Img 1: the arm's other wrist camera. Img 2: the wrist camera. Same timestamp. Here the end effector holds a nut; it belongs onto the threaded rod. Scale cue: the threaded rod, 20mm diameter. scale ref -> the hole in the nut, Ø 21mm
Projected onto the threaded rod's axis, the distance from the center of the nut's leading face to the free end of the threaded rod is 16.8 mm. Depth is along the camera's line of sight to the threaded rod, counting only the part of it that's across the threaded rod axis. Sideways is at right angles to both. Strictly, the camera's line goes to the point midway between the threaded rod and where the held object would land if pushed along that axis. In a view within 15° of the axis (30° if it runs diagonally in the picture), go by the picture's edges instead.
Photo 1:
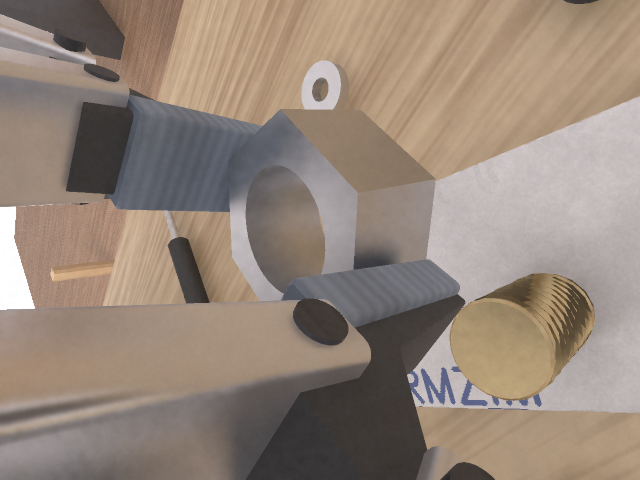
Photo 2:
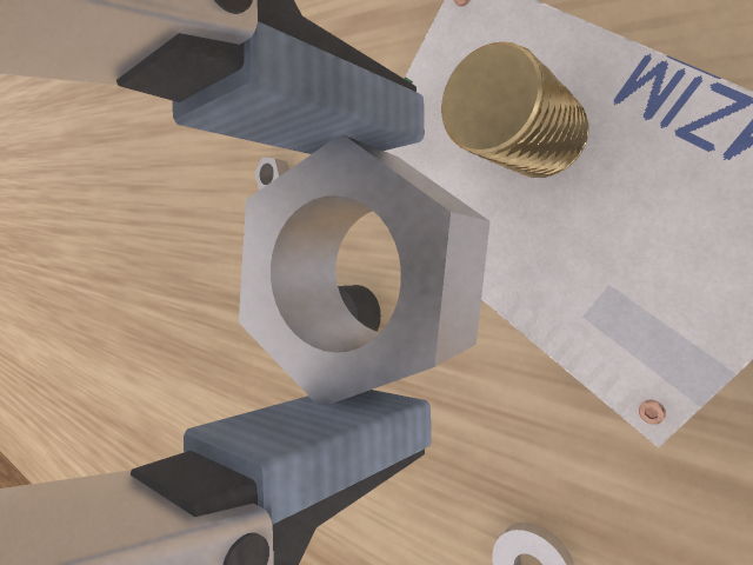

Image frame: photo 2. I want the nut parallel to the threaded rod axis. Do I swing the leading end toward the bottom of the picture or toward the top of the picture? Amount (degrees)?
2° up
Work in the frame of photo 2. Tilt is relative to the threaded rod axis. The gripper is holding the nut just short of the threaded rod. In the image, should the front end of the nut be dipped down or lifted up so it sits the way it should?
up
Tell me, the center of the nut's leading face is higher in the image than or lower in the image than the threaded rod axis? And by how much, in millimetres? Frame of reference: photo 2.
32.2 mm lower
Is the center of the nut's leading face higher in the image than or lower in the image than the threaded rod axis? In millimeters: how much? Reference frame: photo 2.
32.2 mm lower
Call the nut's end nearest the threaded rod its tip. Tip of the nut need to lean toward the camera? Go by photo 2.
Yes
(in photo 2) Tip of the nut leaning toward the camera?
No
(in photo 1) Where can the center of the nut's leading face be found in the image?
(355,215)
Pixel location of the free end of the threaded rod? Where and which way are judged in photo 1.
(496,349)
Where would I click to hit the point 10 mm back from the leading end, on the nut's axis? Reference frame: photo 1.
(314,224)
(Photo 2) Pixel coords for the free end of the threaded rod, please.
(487,97)
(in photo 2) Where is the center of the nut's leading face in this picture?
(388,271)
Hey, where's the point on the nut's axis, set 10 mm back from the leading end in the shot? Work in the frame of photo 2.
(357,273)
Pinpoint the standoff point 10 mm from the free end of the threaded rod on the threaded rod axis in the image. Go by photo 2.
(461,80)
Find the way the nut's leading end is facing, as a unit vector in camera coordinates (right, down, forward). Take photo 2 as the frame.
[0.48, -0.05, 0.87]
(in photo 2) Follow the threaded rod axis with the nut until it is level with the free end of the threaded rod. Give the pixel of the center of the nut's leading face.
(439,269)
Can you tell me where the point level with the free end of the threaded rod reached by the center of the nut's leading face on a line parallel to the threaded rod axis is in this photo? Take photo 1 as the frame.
(405,211)
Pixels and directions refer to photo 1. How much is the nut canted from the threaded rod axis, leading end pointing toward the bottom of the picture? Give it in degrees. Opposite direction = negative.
-4
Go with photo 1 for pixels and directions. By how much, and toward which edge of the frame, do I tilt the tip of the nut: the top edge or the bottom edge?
4° toward the bottom edge
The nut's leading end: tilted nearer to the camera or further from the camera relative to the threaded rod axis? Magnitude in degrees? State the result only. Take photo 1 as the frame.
7° nearer
